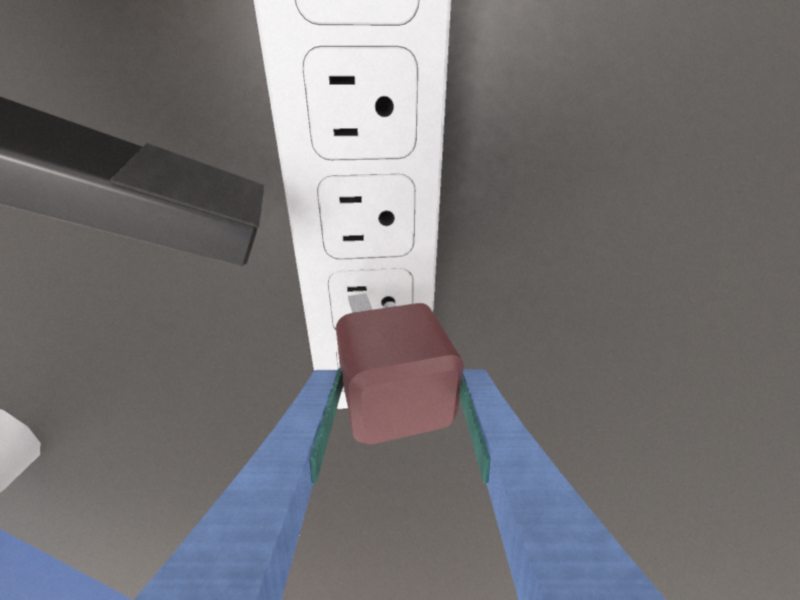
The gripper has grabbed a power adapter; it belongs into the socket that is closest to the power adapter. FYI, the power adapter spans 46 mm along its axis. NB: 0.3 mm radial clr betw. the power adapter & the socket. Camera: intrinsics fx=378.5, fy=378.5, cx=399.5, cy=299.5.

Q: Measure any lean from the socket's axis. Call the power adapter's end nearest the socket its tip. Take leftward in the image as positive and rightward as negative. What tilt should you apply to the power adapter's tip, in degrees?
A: -10°
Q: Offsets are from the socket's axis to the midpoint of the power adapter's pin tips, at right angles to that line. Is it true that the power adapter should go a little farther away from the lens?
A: Yes
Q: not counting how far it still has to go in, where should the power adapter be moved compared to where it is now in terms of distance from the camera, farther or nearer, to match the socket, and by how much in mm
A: farther, 1.7 mm
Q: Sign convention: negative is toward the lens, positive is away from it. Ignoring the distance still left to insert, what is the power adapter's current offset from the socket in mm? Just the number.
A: -1.7
